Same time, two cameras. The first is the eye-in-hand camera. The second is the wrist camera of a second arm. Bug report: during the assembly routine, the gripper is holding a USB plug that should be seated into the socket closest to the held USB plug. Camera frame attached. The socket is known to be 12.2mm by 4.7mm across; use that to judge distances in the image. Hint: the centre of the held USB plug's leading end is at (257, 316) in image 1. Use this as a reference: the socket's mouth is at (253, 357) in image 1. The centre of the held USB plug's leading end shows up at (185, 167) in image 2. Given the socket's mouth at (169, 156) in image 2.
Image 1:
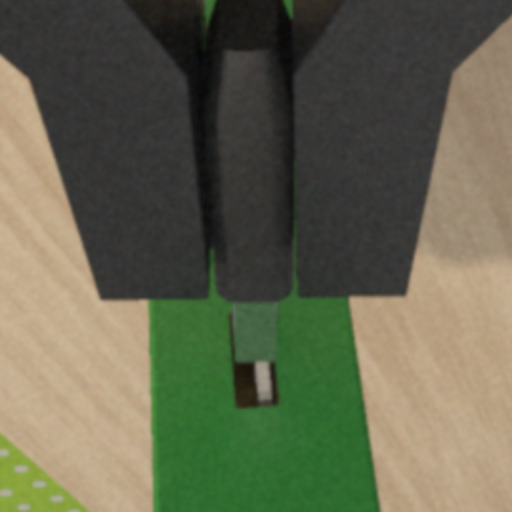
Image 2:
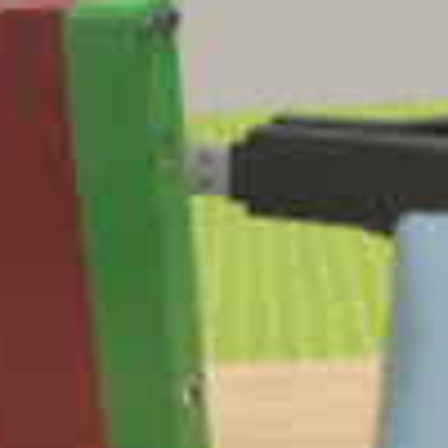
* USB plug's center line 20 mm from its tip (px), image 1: (253, 193)
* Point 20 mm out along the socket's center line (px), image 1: (246, 248)
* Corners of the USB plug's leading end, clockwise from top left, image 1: (237, 272), (278, 271), (278, 363), (235, 363)
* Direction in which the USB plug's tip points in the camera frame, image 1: [0.00, 0.68, 0.73]
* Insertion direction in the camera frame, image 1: [0.01, 0.65, 0.76]
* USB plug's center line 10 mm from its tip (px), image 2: (225, 170)
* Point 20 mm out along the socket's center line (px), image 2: (249, 157)
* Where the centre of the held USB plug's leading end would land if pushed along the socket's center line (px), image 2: (169, 167)
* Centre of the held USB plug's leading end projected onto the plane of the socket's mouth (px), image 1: (258, 336)

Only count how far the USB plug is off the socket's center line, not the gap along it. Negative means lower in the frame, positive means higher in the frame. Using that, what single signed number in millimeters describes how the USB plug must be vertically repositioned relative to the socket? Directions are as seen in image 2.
+2.7 mm

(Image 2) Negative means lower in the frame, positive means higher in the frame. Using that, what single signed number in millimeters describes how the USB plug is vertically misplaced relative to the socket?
-2.7 mm

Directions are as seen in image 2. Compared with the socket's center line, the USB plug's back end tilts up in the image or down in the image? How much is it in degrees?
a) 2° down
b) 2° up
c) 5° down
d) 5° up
a

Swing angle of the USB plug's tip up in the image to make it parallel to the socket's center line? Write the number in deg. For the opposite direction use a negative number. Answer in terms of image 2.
-2

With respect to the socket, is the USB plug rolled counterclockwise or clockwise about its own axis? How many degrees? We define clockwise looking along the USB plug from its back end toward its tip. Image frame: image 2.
5° clockwise

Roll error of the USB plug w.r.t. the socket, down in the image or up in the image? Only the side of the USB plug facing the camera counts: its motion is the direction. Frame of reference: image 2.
Up

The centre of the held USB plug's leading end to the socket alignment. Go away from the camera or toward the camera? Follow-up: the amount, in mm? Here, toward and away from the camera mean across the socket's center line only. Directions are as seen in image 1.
2.6 mm toward
